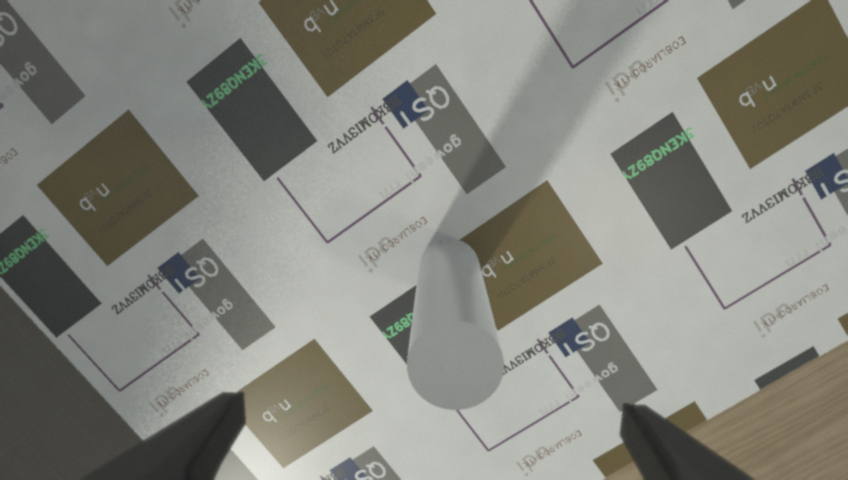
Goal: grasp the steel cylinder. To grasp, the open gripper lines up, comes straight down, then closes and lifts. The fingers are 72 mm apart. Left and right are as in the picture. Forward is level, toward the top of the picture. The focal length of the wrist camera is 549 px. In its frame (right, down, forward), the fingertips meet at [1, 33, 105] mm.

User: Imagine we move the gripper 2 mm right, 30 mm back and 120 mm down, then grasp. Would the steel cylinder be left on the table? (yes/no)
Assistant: no
